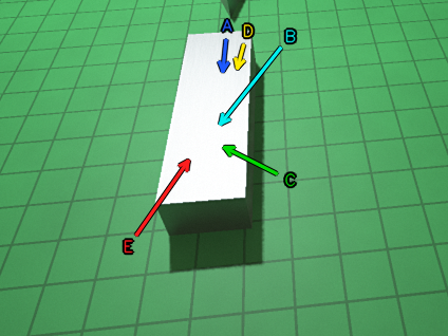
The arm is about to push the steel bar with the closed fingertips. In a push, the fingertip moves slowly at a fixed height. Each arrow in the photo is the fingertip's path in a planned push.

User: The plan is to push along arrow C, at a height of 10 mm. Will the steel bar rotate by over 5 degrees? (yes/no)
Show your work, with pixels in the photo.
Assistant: The push goes from (276, 173) to (224, 147).
In the photo, it goes mostly left.
The center of mass is at (215, 118). Projected to the push's height, it's at (217, 123).
The push's line passes below the center of mass.
Pushing left, below the center of mass, turns it clockwise.
Answer: yes
